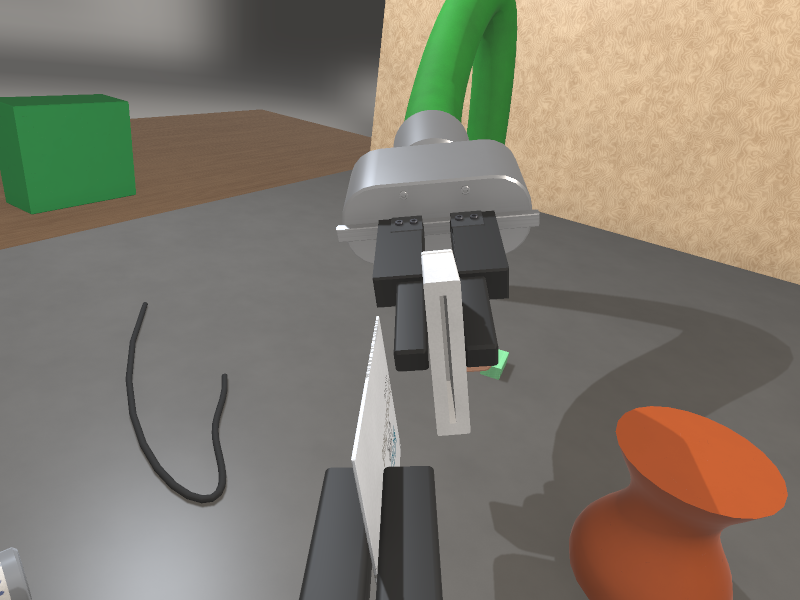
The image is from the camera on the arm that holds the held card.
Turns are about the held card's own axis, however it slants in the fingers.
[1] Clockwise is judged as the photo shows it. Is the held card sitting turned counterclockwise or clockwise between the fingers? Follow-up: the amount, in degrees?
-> counterclockwise, 6°
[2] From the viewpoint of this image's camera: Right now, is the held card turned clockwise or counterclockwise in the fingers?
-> counterclockwise
